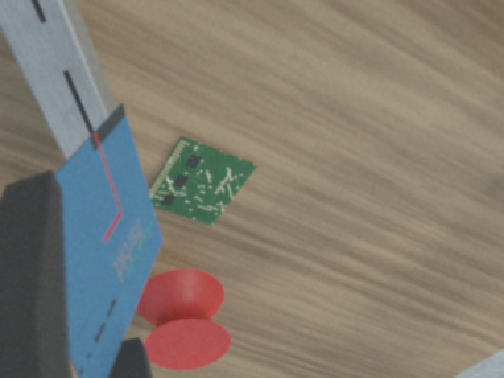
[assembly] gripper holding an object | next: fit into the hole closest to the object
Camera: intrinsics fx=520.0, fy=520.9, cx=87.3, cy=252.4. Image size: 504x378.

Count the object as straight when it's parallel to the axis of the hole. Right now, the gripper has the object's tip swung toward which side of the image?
Right

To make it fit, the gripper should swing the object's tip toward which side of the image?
Left

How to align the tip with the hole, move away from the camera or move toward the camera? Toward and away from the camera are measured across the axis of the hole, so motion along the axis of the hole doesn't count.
Away

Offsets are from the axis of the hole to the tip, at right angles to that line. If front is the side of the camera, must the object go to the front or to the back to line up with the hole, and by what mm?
To the back, 5.6 mm.

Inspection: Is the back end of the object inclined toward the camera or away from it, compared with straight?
The back end is inclined 12.9° toward the camera.
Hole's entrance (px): [90, 128]
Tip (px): [143, 175]
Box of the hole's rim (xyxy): [62, 69, 113, 178]
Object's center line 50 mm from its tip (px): [102, 245]
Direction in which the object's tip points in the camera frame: [0.32, -0.51, 0.80]
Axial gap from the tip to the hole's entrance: 45.4 mm
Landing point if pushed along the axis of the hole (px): [134, 112]
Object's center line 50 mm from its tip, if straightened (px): [156, 276]
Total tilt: 21.6 degrees
